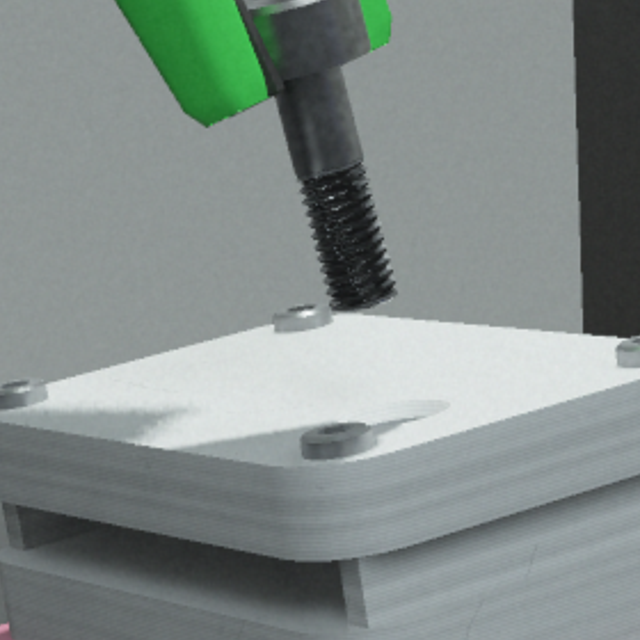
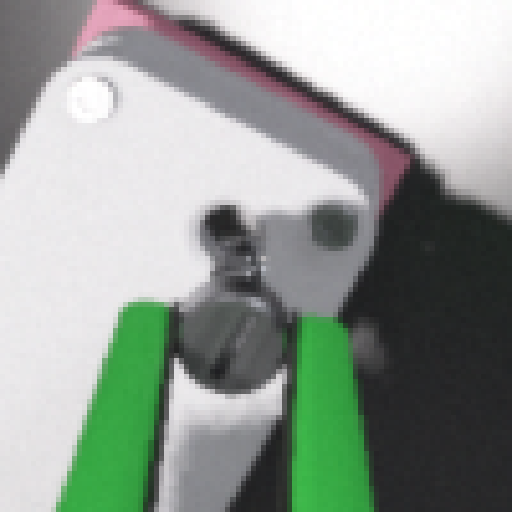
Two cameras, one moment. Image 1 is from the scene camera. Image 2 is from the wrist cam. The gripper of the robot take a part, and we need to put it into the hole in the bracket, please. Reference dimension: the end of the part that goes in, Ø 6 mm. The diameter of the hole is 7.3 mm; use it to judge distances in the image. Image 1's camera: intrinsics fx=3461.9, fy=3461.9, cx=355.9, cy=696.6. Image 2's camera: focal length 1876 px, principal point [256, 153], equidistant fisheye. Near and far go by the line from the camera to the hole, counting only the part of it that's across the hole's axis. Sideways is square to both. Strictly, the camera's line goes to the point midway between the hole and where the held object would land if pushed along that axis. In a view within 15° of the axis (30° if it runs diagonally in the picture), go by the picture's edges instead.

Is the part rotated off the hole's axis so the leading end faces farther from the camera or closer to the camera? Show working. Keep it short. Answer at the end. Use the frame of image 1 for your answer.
Leading end at [364, 302]
20 mm back along its center line: [303, 66]
If it were straight, that would be at [325, 60]
The difference has a component of 0.9 px closer to the camera
At about 1.11 px/mm, that's 0.9 / 1.11 = 0.8 mm
Its rear end leans asin(0.8 / 20) = 2° that way, so its leading end points farther from the camera
Answer: Farther

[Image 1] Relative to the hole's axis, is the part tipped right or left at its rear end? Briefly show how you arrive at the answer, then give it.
Leading end at [364, 302]
20 mm back along its center line: [303, 66]
If it were straight, that would be at [325, 60]
The difference has a component of 22.6 px left
At about 12.37 px/mm, that's 22.6 / 12.37 = 1.8 mm
Its rear end leans asin(1.8 / 20) = 5° that way, so its leading end points right
Answer: Left

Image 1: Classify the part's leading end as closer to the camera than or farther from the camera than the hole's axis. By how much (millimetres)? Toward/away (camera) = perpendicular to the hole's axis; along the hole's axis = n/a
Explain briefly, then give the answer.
Image 1: leading end at [364, 302], hole at [392, 413]
Image 2: leading end at [239, 257], hole at [226, 237]
Let g be the gap along the axis, d the offset away from image 1's camera, and s the offset to the right in image 1
s ≈ -0.8 mm
In image 1 it looks 9.4 mm out along the axis: 0.98 g + 0.19 d = 9.4
In image 2 it looks 1.6 mm out along the axis: 0.31 g + 0.76 d - 0.58 s = 1.6
Solving: g = 10.1 mm, d = -2.6 mm
Answer: Closer, 2.6 mm
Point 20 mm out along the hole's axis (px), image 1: [354, 177]
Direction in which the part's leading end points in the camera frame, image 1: [0.25, 0.92, 0.30]
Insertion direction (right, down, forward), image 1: [0.16, 0.95, 0.27]
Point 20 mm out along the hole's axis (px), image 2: [205, 289]
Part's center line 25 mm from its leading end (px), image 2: [231, 343]
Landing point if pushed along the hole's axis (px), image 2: [248, 232]
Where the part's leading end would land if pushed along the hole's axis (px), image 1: [384, 420]
